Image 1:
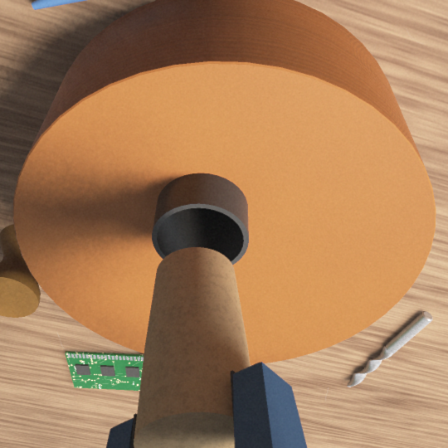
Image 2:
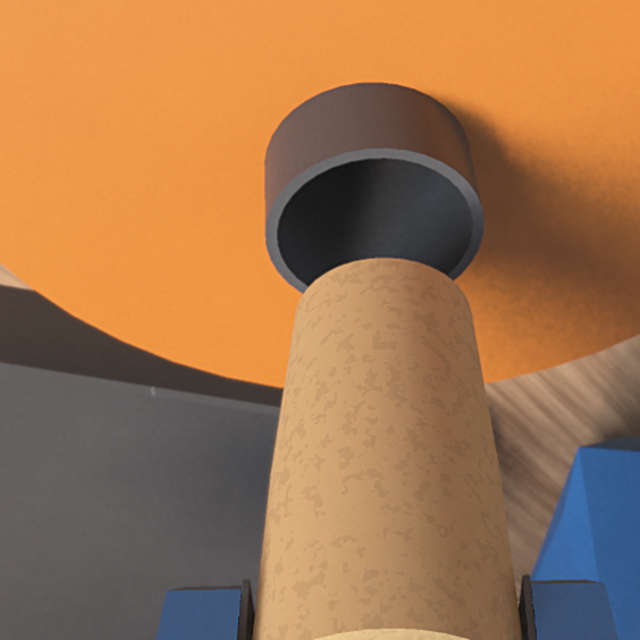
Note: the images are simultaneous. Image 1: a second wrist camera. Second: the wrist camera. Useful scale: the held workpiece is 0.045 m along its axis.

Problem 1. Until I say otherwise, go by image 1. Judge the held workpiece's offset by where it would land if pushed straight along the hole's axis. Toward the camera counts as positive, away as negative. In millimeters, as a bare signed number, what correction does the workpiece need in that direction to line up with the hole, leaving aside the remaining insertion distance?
-0.8
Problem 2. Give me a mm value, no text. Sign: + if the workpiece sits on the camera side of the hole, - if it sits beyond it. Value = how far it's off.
0.8
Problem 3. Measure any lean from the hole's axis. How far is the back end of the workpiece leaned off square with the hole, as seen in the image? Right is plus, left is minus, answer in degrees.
3°
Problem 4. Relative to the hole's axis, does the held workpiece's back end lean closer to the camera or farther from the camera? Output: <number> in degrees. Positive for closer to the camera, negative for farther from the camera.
2
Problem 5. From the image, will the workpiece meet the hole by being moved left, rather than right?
No
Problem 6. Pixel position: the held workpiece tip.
[195, 275]
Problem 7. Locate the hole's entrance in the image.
[200, 240]
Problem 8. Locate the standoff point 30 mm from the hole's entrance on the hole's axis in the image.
[194, 330]
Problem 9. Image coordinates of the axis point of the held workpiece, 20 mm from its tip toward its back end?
[196, 339]
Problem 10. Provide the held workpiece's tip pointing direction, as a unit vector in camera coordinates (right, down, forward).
[-0.02, -0.66, 0.75]
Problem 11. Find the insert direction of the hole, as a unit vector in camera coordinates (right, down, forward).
[0.04, -0.68, 0.73]
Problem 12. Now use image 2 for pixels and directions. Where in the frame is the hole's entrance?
[375, 234]
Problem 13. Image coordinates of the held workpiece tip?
[383, 322]
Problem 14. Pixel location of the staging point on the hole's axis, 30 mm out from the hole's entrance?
[396, 430]
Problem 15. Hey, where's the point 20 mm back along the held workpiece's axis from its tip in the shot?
[385, 465]
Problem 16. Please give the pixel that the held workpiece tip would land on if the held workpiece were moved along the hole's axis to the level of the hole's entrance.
[375, 240]
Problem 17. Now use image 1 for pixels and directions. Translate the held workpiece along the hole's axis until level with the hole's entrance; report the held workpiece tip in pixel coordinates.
[198, 238]
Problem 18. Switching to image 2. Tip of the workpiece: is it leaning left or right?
Right.
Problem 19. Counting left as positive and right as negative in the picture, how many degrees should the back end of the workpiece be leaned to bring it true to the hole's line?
-4°
